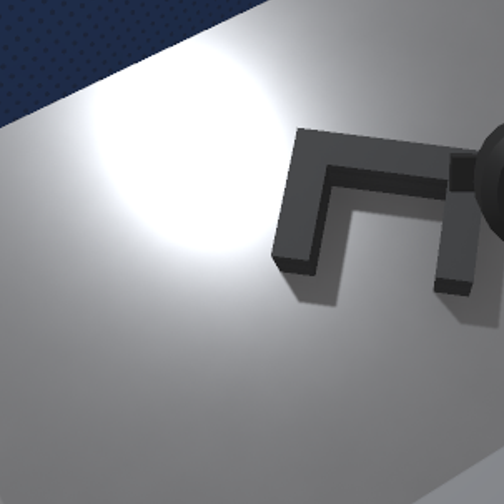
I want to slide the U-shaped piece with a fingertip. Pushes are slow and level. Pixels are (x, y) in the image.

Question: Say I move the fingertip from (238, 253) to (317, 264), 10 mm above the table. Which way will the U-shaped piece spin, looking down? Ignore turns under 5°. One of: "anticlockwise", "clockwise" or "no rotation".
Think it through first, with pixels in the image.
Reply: In the image, it goes mostly right.
The center of mass is at (385, 198).
The push's line passes below the center of mass.
Pushing right, below the center of mass, turns it counterclockwise.
Answer: anticlockwise
